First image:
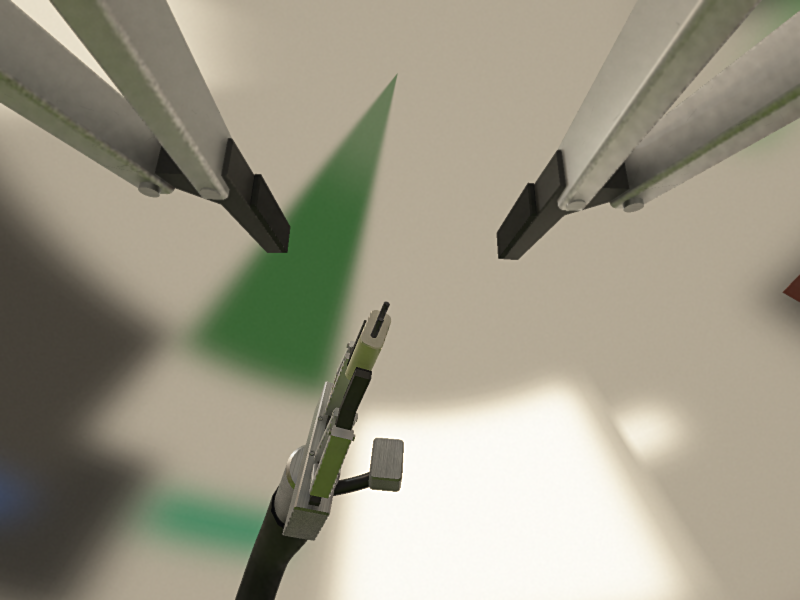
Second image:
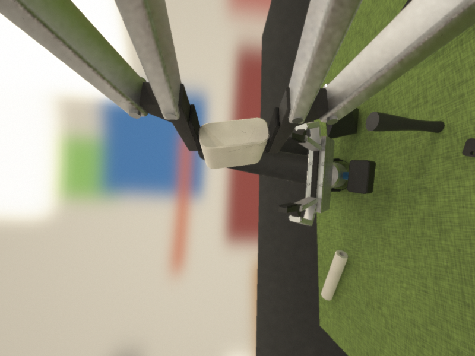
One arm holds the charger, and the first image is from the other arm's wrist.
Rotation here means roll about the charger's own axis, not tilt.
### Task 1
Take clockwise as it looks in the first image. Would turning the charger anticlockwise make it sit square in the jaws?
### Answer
yes
